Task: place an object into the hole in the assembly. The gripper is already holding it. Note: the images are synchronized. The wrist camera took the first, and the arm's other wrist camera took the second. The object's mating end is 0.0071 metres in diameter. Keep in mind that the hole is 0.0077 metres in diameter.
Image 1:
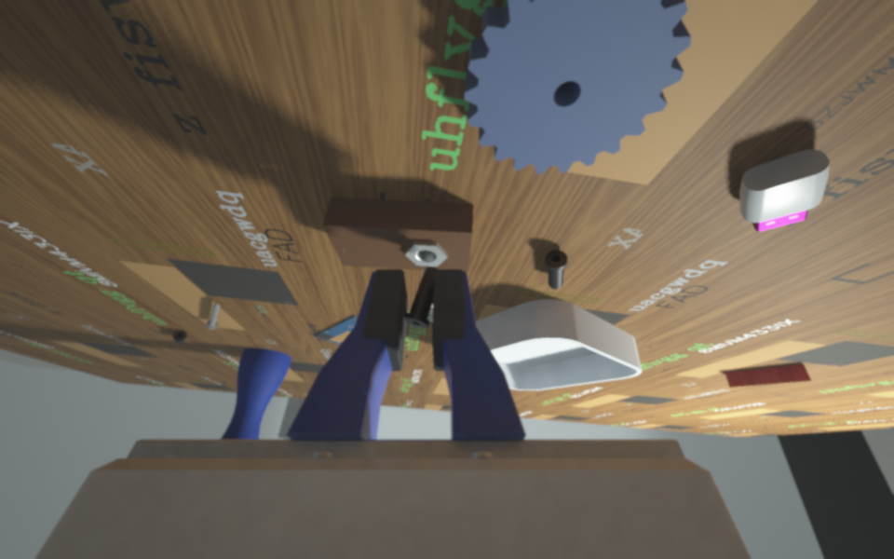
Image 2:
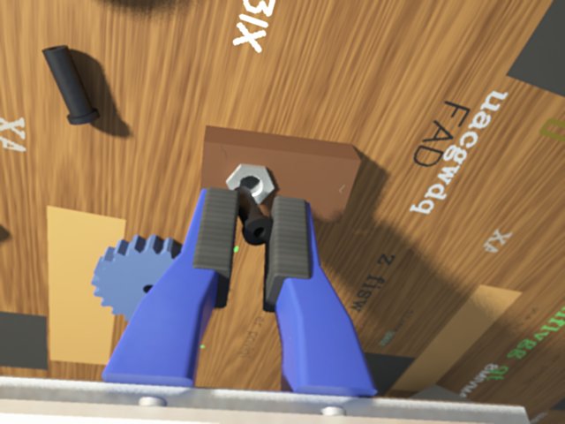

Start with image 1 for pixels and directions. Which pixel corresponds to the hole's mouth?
(426, 256)
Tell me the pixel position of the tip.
(433, 271)
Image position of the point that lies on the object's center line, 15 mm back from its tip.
(421, 306)
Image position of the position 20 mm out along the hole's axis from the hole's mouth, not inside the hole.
(421, 302)
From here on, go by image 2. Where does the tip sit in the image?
(240, 195)
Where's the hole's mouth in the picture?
(250, 185)
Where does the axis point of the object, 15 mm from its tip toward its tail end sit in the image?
(253, 219)
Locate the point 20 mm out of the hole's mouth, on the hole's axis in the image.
(252, 220)
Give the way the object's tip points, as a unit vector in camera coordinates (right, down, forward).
[-0.34, -0.52, 0.78]
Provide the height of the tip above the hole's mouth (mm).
7
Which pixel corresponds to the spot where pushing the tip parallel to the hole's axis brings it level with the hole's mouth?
(240, 185)
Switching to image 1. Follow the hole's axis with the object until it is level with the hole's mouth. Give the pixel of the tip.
(435, 256)
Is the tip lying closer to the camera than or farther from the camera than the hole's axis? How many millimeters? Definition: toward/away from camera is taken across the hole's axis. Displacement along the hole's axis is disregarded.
0 mm
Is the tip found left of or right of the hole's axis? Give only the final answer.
right
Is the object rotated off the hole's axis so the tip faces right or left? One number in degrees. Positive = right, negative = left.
+13
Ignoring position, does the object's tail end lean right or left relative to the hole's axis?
left
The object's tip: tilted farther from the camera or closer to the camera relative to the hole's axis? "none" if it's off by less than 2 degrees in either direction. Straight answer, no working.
closer
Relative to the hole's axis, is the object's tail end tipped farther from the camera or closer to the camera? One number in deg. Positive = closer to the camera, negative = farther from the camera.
-6
